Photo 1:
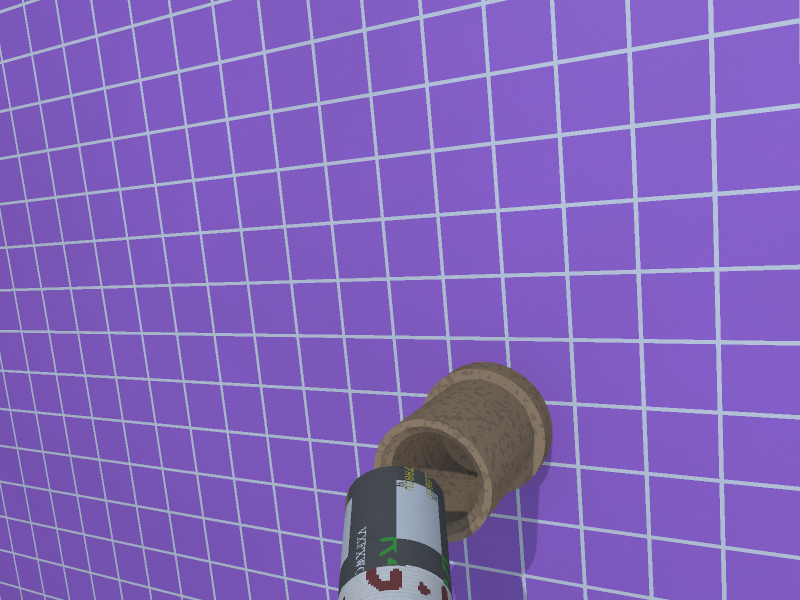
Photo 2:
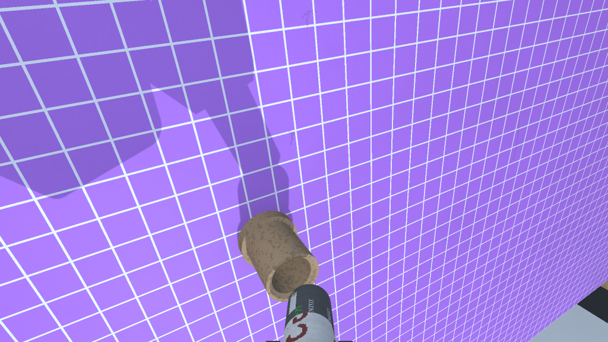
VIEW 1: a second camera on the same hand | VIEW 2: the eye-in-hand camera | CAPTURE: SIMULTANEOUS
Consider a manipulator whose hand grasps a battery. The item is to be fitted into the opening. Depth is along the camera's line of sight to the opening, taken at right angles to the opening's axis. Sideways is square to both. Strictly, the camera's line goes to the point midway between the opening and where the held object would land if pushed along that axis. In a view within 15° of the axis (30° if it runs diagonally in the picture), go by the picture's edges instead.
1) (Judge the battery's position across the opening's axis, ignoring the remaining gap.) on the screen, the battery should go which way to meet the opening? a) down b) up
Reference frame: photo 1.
a

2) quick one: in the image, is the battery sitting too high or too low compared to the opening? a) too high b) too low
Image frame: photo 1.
a

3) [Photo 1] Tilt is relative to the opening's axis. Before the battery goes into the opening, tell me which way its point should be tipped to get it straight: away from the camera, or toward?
Toward

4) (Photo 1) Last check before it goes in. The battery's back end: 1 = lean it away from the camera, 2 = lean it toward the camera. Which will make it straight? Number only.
1

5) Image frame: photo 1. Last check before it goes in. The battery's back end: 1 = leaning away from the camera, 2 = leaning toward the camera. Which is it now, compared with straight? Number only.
2

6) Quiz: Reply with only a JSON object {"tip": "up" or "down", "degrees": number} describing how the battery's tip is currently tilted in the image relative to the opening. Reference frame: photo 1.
{"tip": "up", "degrees": 32}

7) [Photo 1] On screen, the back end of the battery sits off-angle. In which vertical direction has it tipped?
Down

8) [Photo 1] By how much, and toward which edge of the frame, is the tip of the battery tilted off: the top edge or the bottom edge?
32° toward the top edge
